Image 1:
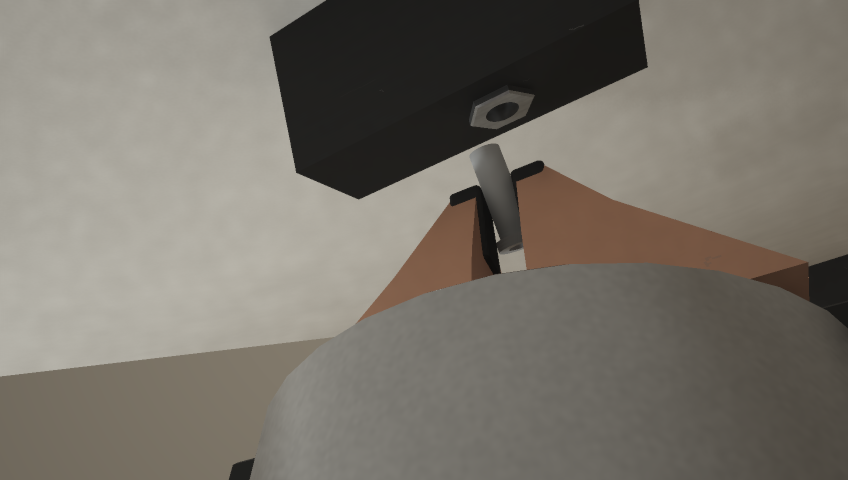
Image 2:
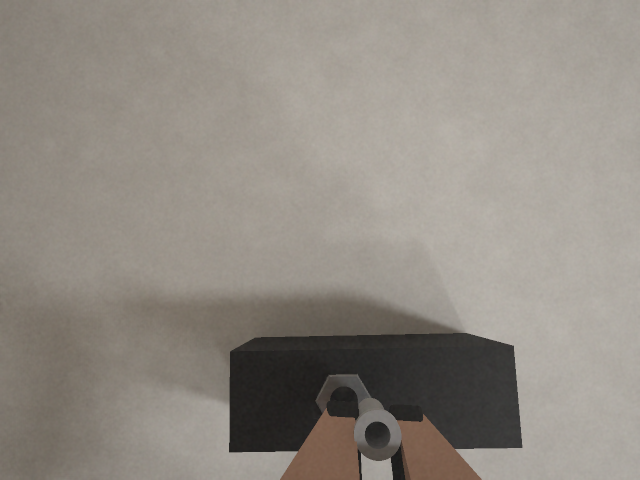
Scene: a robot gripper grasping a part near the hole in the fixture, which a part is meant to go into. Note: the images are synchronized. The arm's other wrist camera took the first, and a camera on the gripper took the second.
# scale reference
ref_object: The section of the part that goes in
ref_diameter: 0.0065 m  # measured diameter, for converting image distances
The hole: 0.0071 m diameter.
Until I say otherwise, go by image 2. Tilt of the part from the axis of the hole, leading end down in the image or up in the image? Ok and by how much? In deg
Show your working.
Leading end at (370, 412)
20 mm back along its center line: (377, 433)
If it were straight, that would be at (381, 442)
The difference has a component of 8.9 px up in the image
At about 5.64 px/mm, that's 8.9 / 5.64 = 1.6 mm
Its tail end leans asin(1.6 / 20) = 5° that way, so its leading end points down in the image
Answer: 5° down

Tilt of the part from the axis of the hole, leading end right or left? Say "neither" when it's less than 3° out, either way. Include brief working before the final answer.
Leading end at (370, 412)
20 mm back along its center line: (377, 433)
If it were straight, that would be at (381, 442)
The difference has a component of 3.8 px left
At about 5.35 px/mm, that's 3.8 / 5.35 = 0.7 mm
Its tail end leans asin(0.7 / 20) = 2° that way, so its leading end points right
Answer: neither

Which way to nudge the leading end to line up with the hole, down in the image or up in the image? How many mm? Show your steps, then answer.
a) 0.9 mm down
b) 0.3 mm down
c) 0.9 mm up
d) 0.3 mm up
Leading end at (370, 412), hole at (343, 400)
Gap along the axis ≈ 6.9 mm
Pushed straight in, it lands at (367, 404)
Its miss has a component of 3.6 px down in the image
Scale that way ≈ 4.13 px/mm
Offset = 3.6 / 4.13 = 0.9 mm
Answer: c

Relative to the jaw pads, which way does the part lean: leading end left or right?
Right

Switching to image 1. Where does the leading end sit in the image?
(484, 151)

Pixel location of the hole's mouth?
(502, 112)

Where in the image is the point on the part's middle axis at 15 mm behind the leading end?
(509, 217)

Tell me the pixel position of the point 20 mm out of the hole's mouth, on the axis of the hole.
(532, 198)

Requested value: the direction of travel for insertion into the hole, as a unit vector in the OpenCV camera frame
[-0.25, -0.92, 0.30]

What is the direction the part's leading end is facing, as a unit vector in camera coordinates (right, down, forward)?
[-0.31, -0.92, 0.24]

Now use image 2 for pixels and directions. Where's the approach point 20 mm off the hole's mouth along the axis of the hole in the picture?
(347, 425)

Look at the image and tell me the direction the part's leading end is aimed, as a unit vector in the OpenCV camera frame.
[0.06, 0.21, 0.98]

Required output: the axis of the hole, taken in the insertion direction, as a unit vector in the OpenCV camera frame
[0.02, 0.14, 0.99]

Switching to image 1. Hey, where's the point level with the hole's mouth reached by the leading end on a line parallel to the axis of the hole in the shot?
(474, 122)
